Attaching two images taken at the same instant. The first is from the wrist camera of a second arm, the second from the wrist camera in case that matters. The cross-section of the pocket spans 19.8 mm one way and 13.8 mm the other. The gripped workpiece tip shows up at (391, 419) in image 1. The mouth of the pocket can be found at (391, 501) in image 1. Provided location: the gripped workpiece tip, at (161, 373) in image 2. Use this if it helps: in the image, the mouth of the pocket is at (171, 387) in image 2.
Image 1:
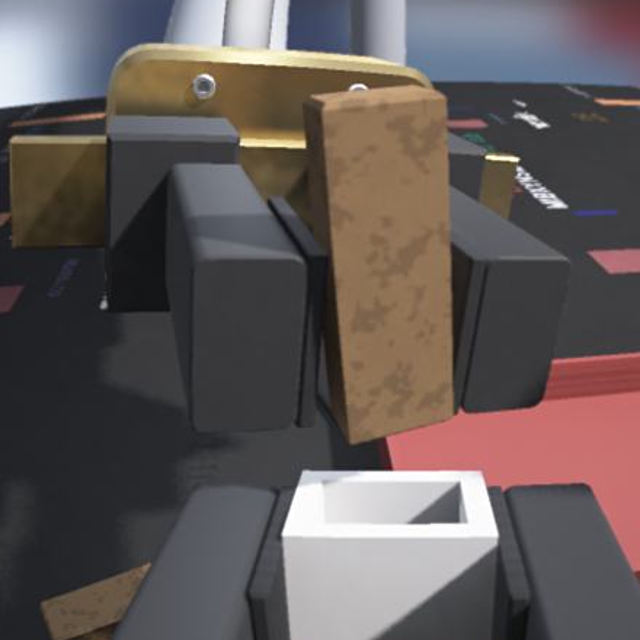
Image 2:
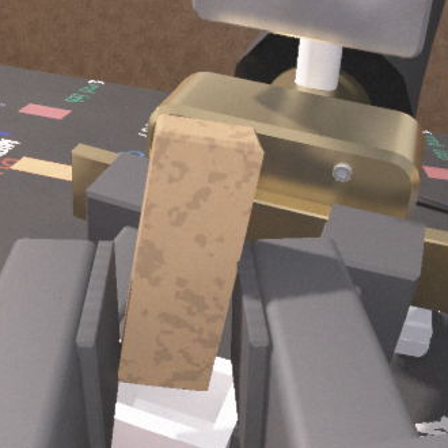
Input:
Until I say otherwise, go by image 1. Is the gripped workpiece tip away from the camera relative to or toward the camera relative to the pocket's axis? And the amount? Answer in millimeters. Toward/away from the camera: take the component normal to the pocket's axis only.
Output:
Away, 5 mm

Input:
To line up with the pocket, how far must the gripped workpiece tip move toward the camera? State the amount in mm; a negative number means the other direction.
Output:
5

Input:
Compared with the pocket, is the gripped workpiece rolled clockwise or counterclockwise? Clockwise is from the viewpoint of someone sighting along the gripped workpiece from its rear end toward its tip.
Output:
Counterclockwise

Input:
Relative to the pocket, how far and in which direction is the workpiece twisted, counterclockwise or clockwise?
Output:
It's twisted 21.6° counterclockwise.

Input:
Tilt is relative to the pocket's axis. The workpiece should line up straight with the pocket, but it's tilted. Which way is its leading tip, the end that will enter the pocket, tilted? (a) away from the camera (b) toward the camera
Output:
a

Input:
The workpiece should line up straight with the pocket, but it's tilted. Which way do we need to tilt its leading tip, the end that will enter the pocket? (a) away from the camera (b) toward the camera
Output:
b

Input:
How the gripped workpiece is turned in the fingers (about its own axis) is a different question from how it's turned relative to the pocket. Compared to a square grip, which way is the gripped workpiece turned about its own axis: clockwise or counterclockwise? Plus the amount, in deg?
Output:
Counterclockwise, 1.5 degrees
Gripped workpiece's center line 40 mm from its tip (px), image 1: (374, 124)
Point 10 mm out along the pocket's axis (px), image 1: (390, 432)
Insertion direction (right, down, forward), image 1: [0.00, 0.99, 0.17]
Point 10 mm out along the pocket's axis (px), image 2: (172, 353)
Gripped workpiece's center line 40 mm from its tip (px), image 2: (205, 153)
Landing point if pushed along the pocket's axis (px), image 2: (160, 407)
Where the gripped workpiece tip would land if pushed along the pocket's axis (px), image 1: (391, 486)

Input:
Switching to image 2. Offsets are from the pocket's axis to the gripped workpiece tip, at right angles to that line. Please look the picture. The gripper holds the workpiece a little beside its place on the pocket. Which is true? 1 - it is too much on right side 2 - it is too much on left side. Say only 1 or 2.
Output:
2
